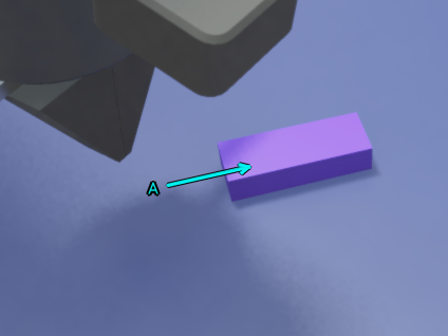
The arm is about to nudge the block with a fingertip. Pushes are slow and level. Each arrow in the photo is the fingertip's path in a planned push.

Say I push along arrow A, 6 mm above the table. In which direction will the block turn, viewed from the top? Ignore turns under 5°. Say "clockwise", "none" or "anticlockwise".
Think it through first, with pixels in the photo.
The push goes from (168, 185) to (248, 166).
In the photo, it goes mostly right.
The center of mass is at (295, 155).
The push's line passes through the center of mass.
Pushing right, through the center of mass, slides it with almost no turn.
Answer: none
